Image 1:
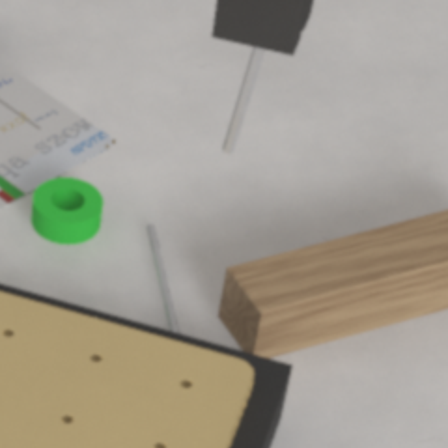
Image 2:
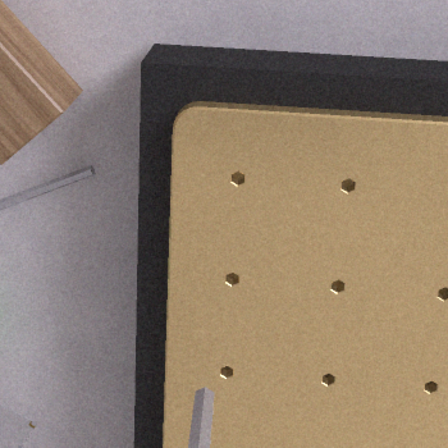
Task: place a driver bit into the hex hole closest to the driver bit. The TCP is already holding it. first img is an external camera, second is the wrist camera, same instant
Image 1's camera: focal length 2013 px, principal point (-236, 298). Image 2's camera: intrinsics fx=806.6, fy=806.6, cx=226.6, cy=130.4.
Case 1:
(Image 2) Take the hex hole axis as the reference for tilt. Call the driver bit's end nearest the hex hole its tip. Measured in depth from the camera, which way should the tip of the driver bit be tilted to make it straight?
Toward the camera
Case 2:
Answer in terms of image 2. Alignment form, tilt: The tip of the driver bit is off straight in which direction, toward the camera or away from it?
The tip is off straight by 6° away from the camera.
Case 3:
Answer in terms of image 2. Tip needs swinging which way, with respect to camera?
Toward the camera.
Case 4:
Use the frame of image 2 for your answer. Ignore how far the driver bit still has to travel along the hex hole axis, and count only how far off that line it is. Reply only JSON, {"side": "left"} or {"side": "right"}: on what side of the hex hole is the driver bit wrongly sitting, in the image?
{"side": "left"}
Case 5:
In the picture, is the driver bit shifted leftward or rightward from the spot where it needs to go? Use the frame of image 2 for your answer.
It's shifted leftward.
